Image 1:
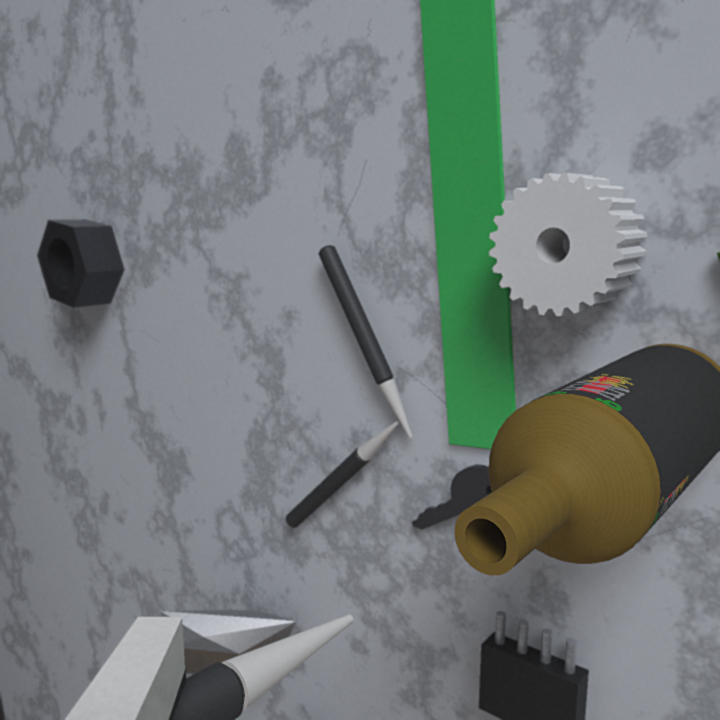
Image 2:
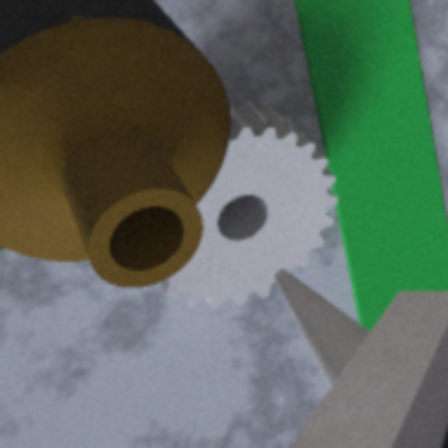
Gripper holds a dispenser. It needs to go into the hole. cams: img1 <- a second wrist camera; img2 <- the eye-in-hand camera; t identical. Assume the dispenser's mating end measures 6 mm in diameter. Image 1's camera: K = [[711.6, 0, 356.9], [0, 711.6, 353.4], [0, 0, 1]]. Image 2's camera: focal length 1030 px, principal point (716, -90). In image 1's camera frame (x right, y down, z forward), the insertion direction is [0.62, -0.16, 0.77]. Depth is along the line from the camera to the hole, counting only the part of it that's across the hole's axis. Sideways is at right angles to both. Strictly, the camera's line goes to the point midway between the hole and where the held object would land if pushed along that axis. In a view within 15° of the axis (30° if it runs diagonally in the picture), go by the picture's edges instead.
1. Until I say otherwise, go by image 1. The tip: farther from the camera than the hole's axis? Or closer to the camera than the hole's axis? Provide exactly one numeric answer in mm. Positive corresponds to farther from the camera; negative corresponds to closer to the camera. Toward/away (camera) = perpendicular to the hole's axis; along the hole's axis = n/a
+8.6

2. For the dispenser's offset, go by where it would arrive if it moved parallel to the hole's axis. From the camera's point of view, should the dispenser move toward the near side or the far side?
Toward the near side.

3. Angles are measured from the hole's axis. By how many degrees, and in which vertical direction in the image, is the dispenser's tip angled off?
4° down

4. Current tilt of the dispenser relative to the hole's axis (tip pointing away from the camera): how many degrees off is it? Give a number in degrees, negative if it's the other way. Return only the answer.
-1
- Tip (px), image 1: (350, 618)
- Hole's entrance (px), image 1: (485, 540)
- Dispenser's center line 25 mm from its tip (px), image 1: (204, 702)
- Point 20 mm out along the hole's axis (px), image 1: (416, 592)
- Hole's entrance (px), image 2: (147, 238)
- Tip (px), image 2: (281, 274)
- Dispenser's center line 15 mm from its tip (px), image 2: (344, 349)
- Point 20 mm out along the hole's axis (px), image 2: (187, 320)
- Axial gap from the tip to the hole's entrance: 25.1 mm
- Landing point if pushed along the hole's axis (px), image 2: (216, 182)
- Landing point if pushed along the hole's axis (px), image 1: (443, 552)
